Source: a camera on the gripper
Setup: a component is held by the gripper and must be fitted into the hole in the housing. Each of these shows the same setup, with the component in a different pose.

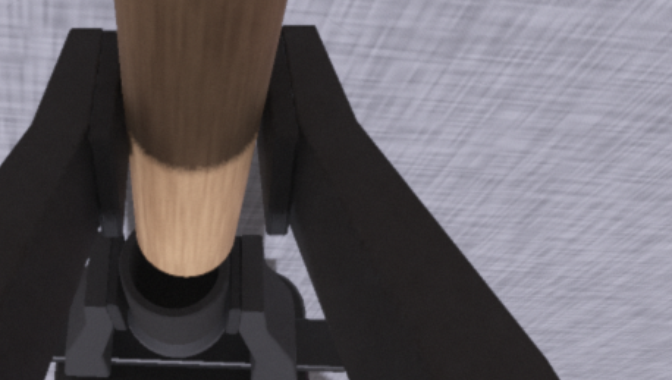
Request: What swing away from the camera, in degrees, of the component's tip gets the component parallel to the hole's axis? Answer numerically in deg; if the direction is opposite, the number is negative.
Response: 2

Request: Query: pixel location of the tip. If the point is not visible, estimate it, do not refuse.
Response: (185, 228)

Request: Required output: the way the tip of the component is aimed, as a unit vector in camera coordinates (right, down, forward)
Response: [-0.01, 0.51, 0.86]

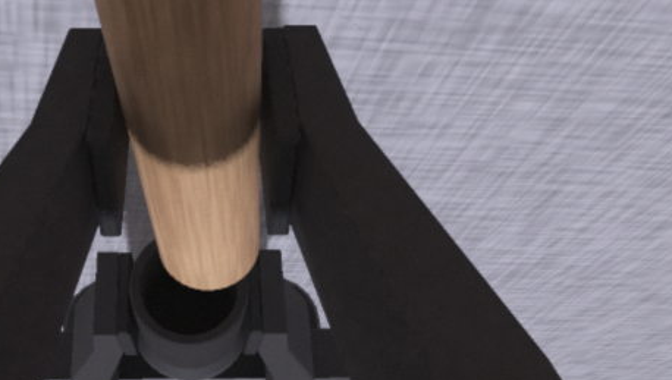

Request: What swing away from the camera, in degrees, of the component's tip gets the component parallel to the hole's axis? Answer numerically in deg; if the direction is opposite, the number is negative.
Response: 7

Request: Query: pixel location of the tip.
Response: (208, 241)

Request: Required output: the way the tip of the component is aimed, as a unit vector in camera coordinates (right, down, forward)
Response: [0.09, 0.57, 0.82]

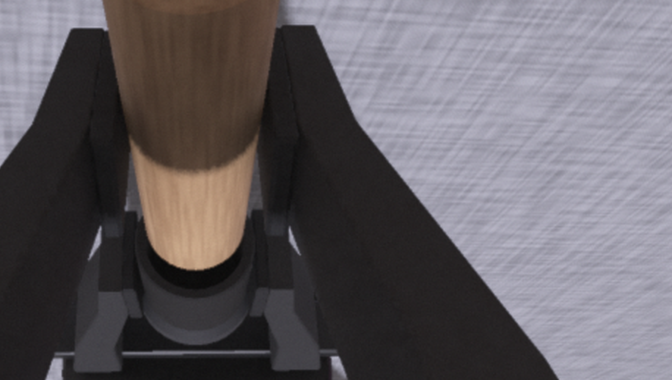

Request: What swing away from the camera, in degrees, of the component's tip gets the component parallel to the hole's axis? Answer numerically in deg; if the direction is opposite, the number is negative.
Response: 0

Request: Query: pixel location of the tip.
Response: (194, 221)

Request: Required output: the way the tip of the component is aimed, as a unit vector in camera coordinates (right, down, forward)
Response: [0.03, 0.47, 0.88]

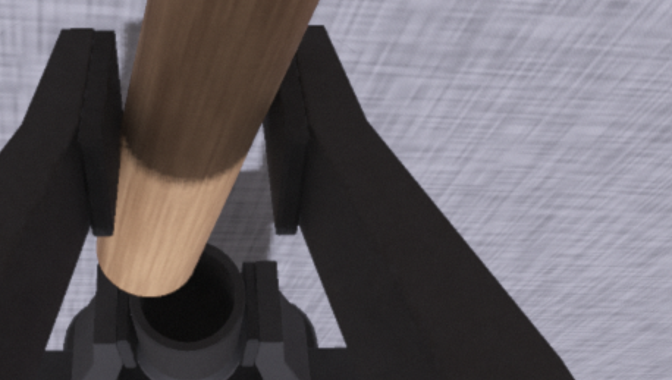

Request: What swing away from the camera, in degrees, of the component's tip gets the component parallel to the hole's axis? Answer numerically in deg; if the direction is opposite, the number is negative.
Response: 5

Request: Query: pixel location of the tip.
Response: (146, 248)

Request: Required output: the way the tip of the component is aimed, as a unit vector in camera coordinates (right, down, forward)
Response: [-0.18, 0.60, 0.78]

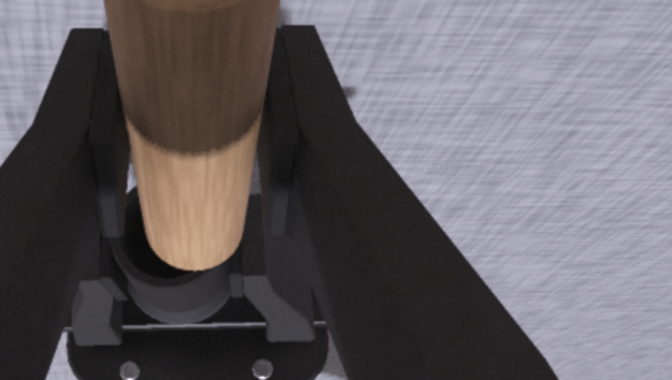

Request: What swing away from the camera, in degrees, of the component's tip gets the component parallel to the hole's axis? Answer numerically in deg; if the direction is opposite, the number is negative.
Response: 3

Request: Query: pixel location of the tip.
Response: (194, 222)

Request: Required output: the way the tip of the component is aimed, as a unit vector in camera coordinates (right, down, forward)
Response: [0.03, 0.48, 0.88]

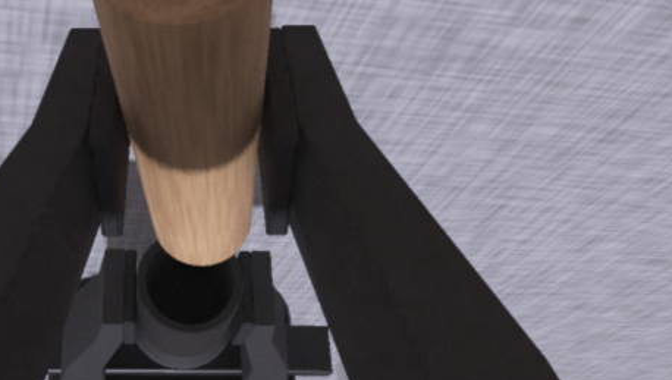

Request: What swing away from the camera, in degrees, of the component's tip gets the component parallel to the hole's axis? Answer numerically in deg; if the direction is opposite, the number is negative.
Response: -3

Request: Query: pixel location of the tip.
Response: (201, 217)

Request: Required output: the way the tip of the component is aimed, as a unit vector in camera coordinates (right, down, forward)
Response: [0.06, 0.45, 0.89]
